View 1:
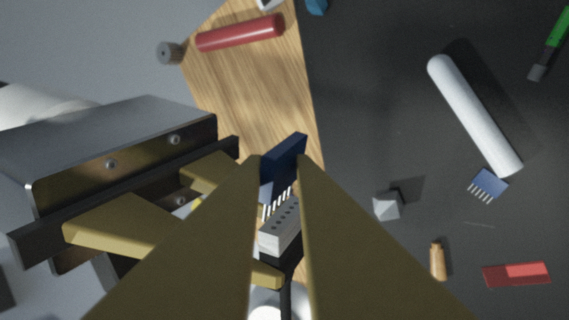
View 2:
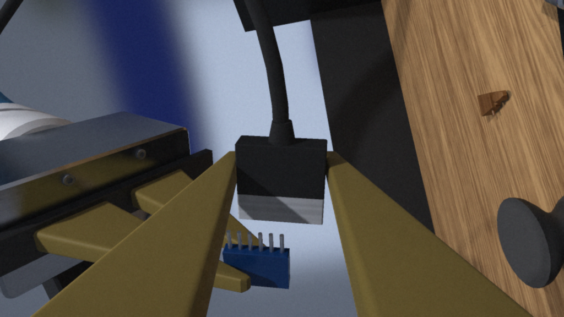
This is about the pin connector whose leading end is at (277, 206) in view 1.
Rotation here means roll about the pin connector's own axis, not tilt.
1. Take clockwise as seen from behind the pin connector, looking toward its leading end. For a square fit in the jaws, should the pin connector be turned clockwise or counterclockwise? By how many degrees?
27 degrees counterclockwise
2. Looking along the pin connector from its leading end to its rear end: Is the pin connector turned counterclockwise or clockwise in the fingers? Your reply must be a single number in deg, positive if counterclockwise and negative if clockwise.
27
